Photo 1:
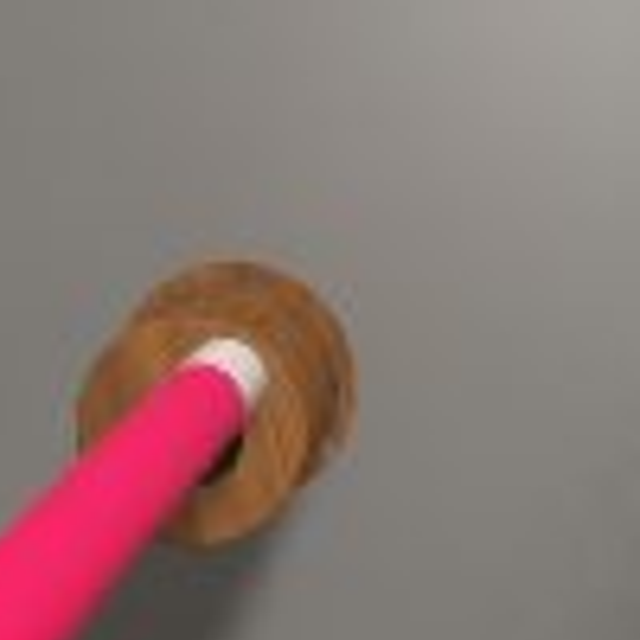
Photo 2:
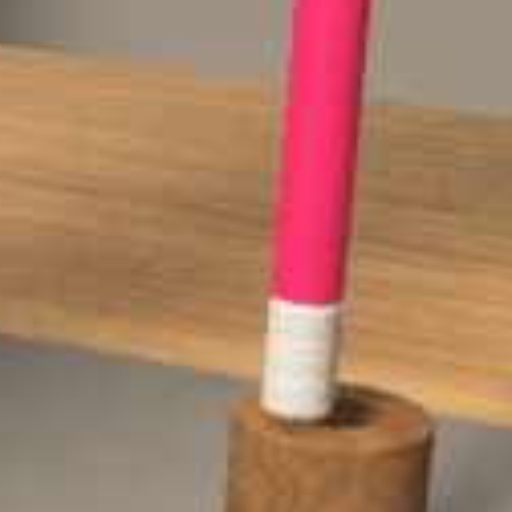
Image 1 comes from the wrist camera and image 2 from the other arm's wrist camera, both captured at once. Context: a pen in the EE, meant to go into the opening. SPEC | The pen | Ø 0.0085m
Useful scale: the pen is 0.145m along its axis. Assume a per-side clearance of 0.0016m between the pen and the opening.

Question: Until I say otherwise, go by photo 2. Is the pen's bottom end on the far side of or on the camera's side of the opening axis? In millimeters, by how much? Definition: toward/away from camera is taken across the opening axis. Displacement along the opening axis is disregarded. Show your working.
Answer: Photo 2: leading end at [296, 413], opening at [334, 412]
Photo 1: leading end at [227, 378], opening at [189, 433]
Let g be the gap along the axis, d the offset away from photo 2's camera, and s the offset to the right in photo 2
s ≈ -4.4 mm
In photo 2 it looks -0.6 mm out along the axis: 0.95 g + 0.32 d = -0.6
In photo 1 it looks -0.9 mm across the axis (right is positive): 0.66 d - 0.75 s = -0.9
Solving: g = 1.5 mm, d = -6.4 mm
So: camera's side, 6.4 mm
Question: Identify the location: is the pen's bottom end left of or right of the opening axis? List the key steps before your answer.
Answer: Leading end at [296, 413], opening at [334, 412]
Gap along the axis ≈ 1.6 mm
Pushed straight in, it lands at [295, 426]
Its miss has a component of 37.0 px left
Scale that way ≈ 8.33 px/mm
Offset = 37.0 / 8.33 = 4.4 mm
So: left
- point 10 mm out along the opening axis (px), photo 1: [171, 453]
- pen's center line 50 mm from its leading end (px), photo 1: [128, 485]
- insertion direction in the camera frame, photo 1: [0.00, 0.00, 1.00]
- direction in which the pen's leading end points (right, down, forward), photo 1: [0.00, 0.00, 1.00]
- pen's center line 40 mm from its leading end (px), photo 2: [326, 76]
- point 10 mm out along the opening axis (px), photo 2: [341, 333]
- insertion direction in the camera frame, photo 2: [-0.07, 0.95, 0.29]
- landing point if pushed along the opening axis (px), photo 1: [230, 375]
